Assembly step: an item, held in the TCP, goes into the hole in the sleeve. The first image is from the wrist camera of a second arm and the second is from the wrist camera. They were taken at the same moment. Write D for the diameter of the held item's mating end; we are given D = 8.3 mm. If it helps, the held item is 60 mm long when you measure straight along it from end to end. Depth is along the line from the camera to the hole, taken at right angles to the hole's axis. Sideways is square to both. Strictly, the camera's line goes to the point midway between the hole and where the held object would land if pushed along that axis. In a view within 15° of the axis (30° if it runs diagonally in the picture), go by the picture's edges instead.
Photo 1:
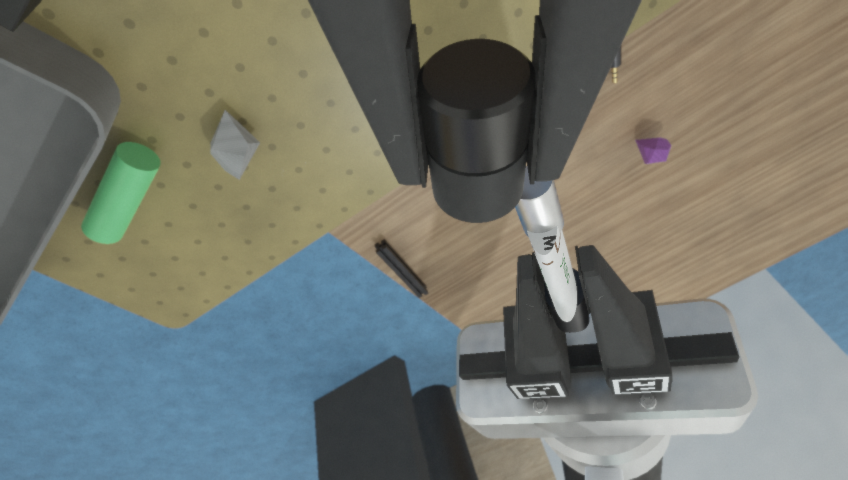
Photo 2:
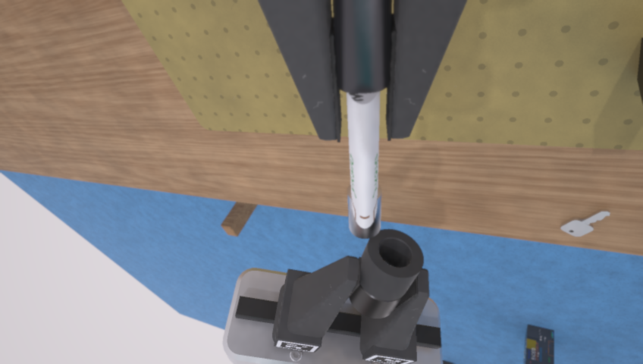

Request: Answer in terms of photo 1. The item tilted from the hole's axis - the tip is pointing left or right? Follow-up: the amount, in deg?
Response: Left, 15.4 degrees

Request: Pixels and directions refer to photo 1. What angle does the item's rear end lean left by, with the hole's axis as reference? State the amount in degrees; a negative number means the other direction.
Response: -15.4

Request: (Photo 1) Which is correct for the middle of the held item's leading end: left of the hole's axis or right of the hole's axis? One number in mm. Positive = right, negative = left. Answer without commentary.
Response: 9.2

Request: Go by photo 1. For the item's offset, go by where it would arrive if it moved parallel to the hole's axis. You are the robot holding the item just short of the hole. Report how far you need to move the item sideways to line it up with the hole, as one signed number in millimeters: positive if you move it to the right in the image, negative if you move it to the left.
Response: -9.2 mm

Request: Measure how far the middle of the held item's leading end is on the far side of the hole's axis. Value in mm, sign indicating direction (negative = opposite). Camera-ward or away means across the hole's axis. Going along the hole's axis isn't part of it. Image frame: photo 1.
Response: 4.3

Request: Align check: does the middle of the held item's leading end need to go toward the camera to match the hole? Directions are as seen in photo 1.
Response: Yes
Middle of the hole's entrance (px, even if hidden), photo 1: (477, 185)
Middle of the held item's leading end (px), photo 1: (530, 181)
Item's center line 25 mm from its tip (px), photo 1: (551, 250)
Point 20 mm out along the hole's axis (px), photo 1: (478, 245)
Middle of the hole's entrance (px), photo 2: (395, 252)
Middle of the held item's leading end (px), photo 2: (364, 227)
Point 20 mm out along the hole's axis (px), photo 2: (423, 202)
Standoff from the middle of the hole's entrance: 3.8 mm
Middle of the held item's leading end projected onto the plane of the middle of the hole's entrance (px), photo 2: (361, 235)
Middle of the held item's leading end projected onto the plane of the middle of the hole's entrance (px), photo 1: (531, 168)
